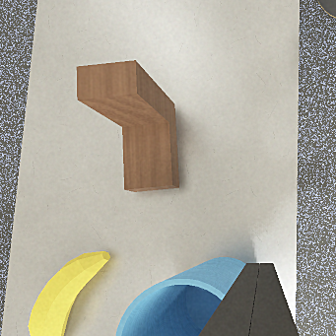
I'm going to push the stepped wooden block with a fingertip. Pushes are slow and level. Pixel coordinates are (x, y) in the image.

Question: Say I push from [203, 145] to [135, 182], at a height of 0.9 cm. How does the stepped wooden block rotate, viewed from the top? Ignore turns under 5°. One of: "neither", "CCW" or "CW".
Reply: CW
